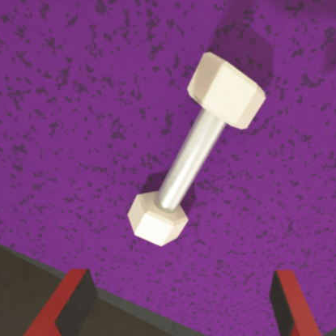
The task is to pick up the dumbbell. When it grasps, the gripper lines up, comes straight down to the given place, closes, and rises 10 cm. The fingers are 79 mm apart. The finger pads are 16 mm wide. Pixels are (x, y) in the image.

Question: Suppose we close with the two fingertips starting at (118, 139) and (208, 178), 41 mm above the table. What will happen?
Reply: The fingers miss it, and close on air.
